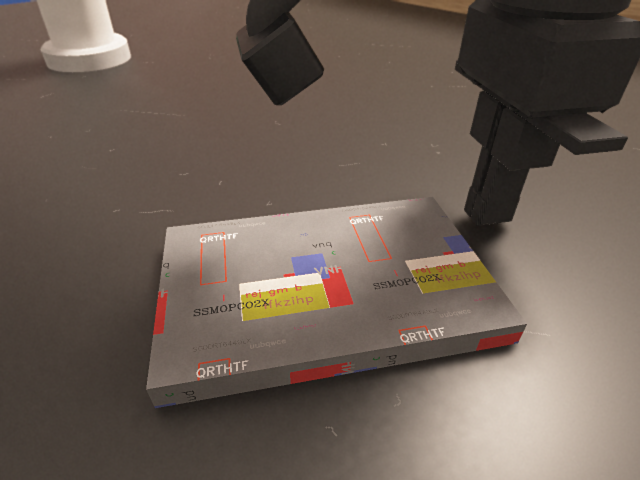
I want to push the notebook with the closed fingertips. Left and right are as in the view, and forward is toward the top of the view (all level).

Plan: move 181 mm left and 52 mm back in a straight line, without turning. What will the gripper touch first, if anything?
The notebook
